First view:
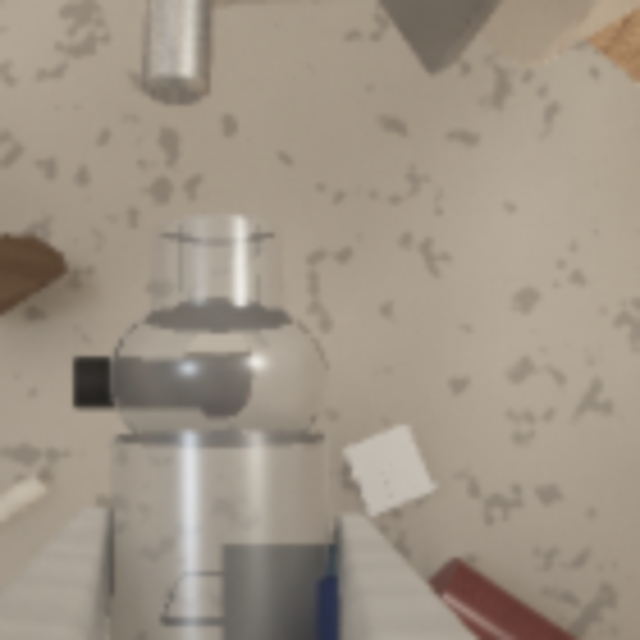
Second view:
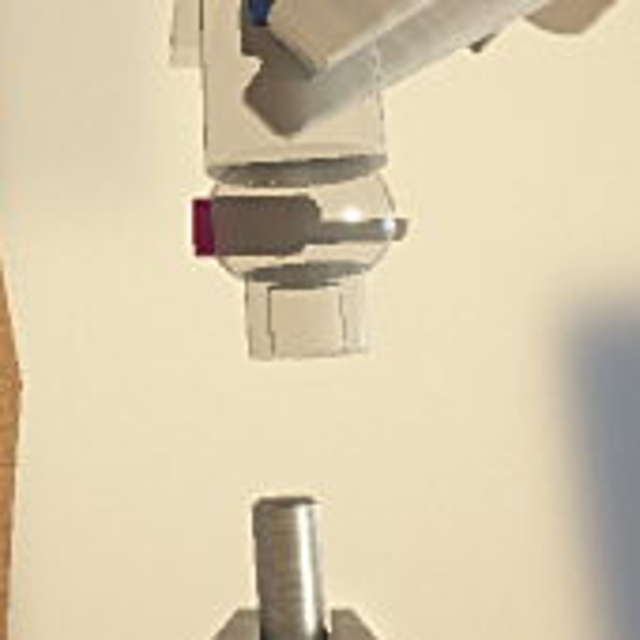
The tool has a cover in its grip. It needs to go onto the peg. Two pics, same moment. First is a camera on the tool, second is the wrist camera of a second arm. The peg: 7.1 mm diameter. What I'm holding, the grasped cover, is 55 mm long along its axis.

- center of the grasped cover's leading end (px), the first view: x=218, y=229
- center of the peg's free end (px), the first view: x=175, y=96
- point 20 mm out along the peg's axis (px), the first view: x=168, y=289
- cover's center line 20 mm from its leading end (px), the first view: x=219, y=439
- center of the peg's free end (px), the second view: x=284, y=497
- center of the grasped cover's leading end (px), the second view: x=308, y=356
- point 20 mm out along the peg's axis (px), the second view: x=272, y=311
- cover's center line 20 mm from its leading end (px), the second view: x=296, y=167
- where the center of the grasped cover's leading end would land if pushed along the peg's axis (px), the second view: x=318, y=497
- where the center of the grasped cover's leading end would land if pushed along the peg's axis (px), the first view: x=221, y=87
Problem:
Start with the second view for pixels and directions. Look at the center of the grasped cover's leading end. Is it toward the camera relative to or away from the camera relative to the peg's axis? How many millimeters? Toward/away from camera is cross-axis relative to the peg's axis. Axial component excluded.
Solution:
4 mm toward
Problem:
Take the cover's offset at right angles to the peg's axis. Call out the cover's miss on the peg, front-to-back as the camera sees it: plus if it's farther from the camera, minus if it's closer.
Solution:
-4 mm
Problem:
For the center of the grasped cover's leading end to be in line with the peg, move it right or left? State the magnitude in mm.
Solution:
4 mm left
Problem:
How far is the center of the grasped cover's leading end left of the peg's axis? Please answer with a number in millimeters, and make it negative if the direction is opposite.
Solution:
-4
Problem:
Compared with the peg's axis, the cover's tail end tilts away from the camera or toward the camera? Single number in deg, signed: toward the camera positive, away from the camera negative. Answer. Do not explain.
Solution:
1
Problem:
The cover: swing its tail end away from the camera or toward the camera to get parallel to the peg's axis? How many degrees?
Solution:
1 degree away
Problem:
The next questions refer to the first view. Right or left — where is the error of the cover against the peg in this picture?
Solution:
Right
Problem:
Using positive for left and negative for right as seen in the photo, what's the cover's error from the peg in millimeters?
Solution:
-5 mm
